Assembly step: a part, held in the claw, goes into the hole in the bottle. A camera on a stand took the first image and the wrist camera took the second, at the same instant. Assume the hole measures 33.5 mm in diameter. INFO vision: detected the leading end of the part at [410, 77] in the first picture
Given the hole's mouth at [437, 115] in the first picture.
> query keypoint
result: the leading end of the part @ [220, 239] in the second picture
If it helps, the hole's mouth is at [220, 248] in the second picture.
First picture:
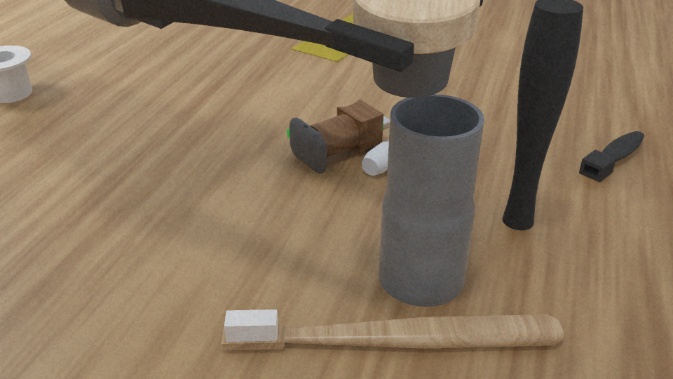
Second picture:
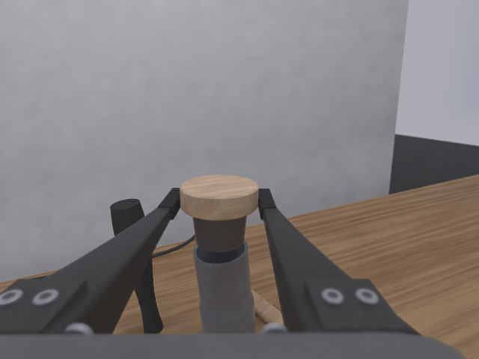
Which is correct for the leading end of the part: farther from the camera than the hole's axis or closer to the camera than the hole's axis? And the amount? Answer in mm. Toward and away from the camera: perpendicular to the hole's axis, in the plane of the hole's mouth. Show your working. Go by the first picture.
The first picture: leading end at [410, 77], hole at [437, 115]
The second picture: leading end at [220, 239], hole at [220, 248]
Let g be the gap along the axis, d the offset away from the first picture's camera, and s the offset to the right in the first picture
s ≈ -11.6 mm
In the first picture it looks 14.0 mm out along the axis: 0.88 g + 0.47 d + 0.01 s = 14.0
In the second picture it looks 0.3 mm across the axis (right is positive): -0.94 d - 0.34 s = 0.3
Solving: g = 14.0 mm, d = 3.9 mm
Answer: 3.9 mm farther

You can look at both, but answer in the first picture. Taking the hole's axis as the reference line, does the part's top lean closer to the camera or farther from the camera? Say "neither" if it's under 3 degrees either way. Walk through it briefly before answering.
If it were straight, the part would be seen about 65° from end-on
It's seen about 59° from end-on
Its top leans 65 - 59 = 6° closer to the camera, so its leading end points farther from the camera
Answer: closer

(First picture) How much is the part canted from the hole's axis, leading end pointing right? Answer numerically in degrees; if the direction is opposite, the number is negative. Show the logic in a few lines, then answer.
Leading end at [410, 77]
30 mm back along its center line: [415, 6]
If it were straight, that would be at [415, 3]
The difference has a component of 0.2 px right
At about 2.71 px/mm, that's 0.2 / 2.71 = 0.1 mm
Its top leans asin(0.1 / 30) = 0° that way
Answer: 0
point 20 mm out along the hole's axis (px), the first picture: [441, 69]
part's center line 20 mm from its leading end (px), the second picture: [219, 209]
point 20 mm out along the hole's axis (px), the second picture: [217, 222]
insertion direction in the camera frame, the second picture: [0.07, 0.95, 0.31]
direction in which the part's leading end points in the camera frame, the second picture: [-0.01, 0.96, 0.26]
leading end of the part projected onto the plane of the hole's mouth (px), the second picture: [222, 258]
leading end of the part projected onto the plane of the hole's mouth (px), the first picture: [408, 108]
